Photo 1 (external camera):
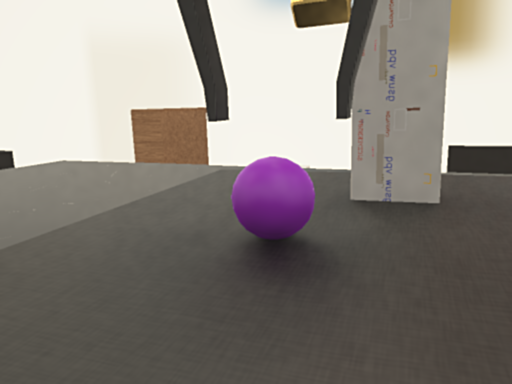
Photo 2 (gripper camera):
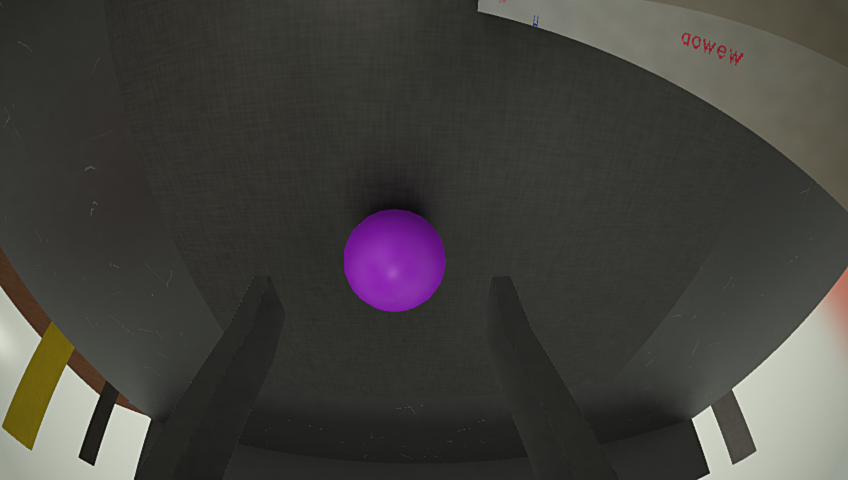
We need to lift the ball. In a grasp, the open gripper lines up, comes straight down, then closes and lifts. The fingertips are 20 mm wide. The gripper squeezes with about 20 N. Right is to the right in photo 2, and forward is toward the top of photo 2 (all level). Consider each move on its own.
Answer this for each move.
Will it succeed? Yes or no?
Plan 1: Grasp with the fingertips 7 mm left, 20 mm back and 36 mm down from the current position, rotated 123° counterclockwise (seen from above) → Yes
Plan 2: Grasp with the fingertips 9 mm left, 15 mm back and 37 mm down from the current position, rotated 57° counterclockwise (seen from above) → Yes
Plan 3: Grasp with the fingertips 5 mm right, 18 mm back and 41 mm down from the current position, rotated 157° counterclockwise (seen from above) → Yes
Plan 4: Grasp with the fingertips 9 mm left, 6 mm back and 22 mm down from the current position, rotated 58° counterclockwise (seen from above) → No
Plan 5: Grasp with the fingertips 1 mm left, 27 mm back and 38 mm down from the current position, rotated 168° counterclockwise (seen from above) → Yes
